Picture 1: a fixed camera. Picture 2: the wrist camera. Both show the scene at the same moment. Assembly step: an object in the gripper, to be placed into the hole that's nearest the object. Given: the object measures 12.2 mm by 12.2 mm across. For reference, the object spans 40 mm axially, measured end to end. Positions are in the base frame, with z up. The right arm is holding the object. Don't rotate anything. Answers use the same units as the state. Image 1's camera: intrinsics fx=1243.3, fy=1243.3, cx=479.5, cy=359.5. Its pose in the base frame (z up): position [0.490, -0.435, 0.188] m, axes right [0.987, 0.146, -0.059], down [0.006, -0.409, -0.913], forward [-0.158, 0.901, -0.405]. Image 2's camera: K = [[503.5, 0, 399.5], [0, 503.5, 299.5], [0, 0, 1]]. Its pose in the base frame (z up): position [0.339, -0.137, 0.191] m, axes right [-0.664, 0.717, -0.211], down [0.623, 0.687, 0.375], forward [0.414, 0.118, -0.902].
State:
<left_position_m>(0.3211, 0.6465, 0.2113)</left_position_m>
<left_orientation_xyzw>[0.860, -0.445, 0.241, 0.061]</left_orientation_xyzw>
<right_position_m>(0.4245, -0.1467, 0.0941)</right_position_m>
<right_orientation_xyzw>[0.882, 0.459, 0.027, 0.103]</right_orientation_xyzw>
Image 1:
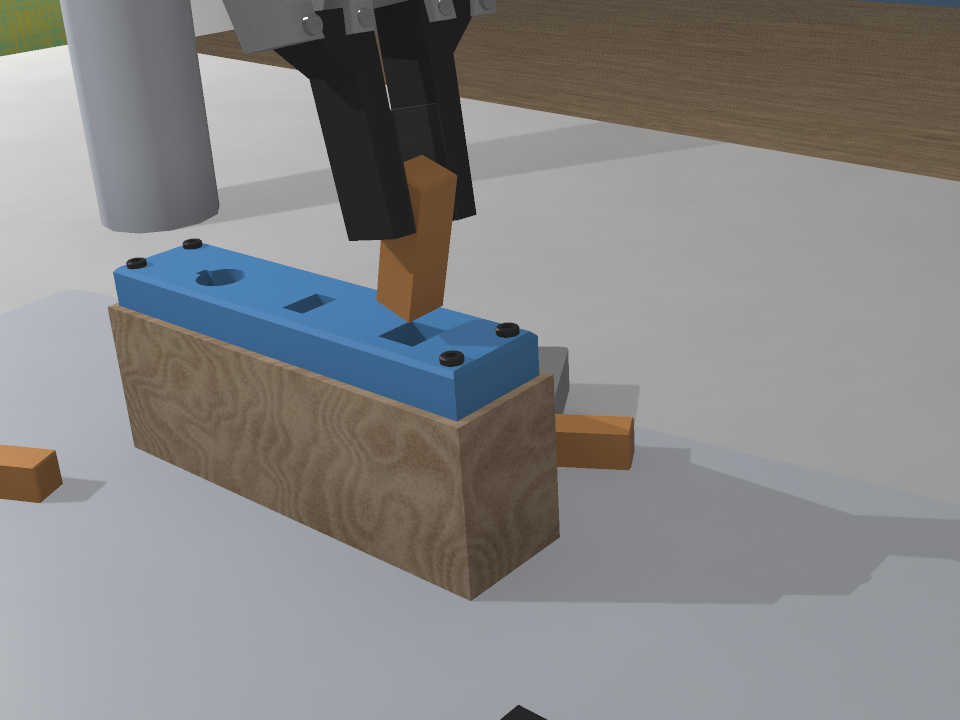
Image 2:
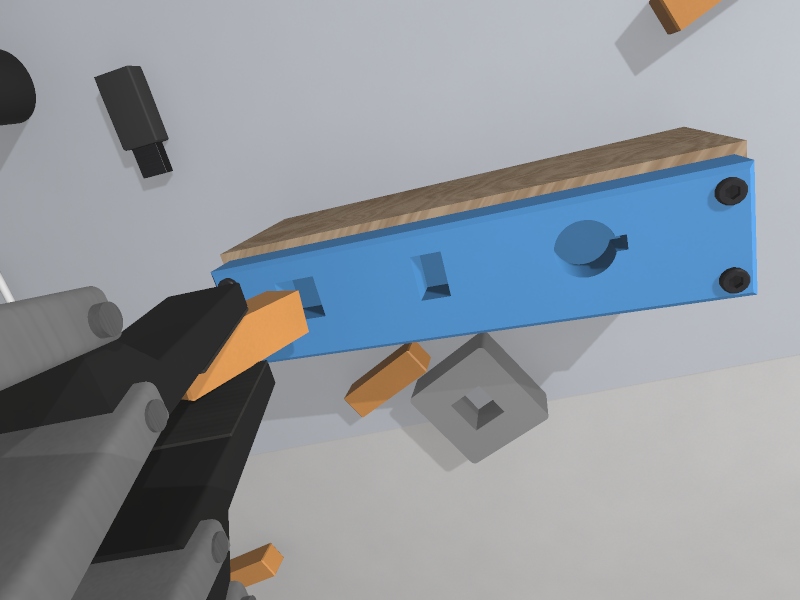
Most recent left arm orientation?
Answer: [0.860, -0.445, 0.241, 0.061]
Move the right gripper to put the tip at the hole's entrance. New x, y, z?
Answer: (0.4245, -0.1467, 0.0861)
